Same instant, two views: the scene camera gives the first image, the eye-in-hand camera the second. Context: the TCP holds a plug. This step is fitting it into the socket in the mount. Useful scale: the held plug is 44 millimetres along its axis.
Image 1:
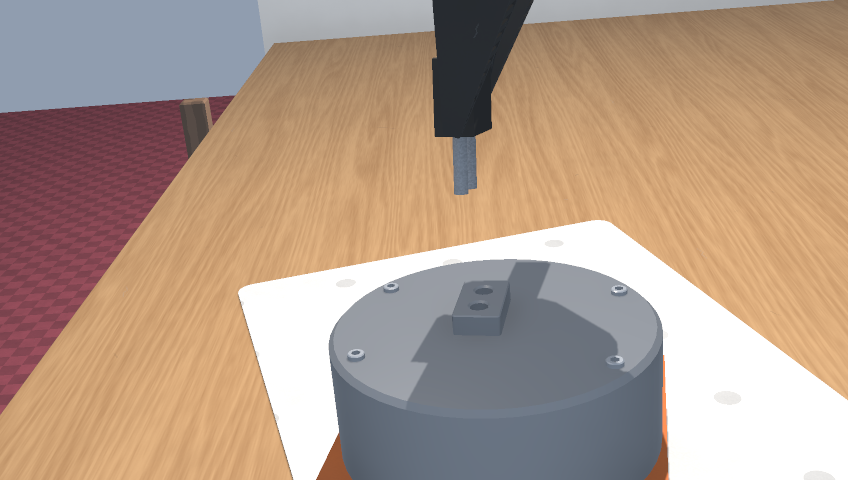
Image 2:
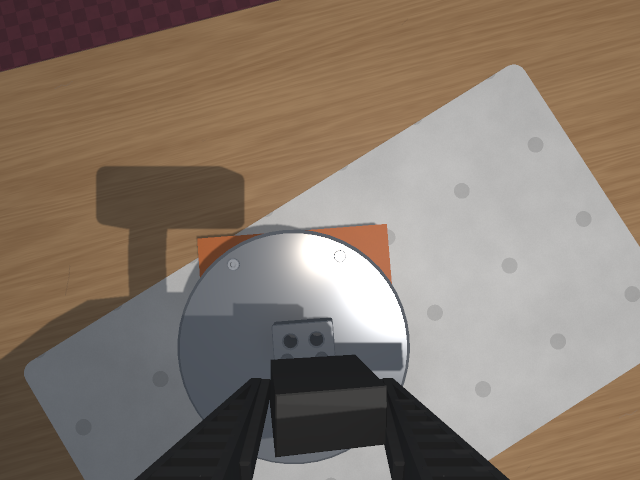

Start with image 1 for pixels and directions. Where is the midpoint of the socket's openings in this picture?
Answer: [481, 297]
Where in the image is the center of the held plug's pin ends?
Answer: [465, 191]
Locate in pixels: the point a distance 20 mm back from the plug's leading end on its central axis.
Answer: [464, 130]
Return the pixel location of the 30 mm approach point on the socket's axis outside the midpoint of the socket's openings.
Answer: [476, 215]
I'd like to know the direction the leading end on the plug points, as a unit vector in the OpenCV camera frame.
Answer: [0.04, 0.98, 0.20]
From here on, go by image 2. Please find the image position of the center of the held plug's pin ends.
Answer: [304, 359]
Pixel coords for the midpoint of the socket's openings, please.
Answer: [303, 340]
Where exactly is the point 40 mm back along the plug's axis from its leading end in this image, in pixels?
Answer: [329, 412]
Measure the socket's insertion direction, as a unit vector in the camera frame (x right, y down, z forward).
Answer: [0.00, 0.03, 1.00]
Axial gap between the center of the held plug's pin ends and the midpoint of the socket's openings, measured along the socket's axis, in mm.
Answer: 37.7 mm
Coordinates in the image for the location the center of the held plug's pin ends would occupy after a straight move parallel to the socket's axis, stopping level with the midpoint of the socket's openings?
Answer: [308, 332]
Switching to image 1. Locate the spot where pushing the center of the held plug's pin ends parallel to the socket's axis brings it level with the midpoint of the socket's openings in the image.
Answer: [472, 293]
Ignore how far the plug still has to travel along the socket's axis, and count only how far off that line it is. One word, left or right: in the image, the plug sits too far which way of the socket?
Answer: left
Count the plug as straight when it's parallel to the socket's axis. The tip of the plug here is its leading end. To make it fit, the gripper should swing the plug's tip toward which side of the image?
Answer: Right
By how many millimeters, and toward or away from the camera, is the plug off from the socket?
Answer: 3.2 mm away from the camera.
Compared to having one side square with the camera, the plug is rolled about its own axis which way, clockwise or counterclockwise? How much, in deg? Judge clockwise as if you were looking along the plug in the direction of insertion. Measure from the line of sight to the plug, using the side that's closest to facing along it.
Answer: clockwise, 14°
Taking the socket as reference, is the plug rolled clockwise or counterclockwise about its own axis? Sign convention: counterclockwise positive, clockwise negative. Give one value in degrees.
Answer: -4
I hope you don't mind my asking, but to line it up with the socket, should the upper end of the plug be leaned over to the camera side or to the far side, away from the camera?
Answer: Camera side
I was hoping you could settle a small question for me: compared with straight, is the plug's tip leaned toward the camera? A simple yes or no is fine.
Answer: Yes
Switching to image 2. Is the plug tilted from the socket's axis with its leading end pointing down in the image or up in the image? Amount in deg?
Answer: down, 1°
